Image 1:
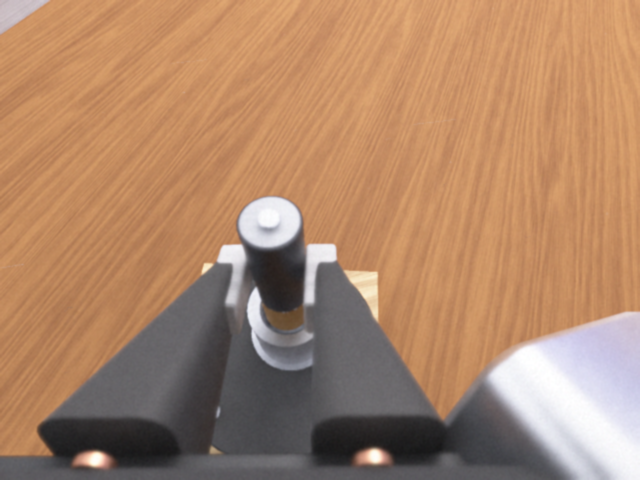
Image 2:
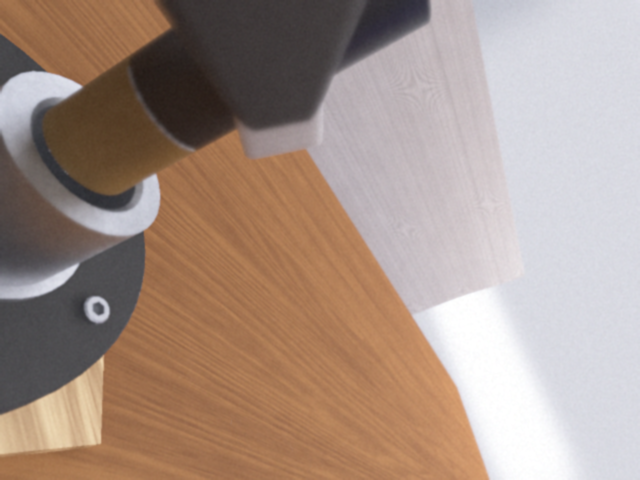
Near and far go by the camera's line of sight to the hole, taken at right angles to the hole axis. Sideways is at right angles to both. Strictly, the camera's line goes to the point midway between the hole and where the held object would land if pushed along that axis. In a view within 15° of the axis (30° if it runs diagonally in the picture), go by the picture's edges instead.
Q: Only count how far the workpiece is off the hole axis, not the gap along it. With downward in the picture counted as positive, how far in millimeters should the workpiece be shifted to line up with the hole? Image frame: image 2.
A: +0.8 mm
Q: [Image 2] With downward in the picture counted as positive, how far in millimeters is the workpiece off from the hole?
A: -0.8 mm
